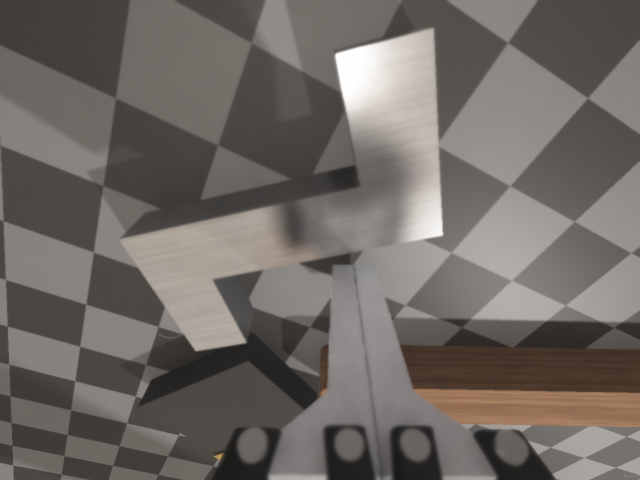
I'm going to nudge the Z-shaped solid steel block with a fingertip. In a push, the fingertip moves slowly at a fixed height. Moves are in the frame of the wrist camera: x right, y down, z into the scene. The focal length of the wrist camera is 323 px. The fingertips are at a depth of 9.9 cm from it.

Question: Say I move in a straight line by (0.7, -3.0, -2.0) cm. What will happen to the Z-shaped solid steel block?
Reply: It slides, and turns counterclockwise by about 25° (seen from above).
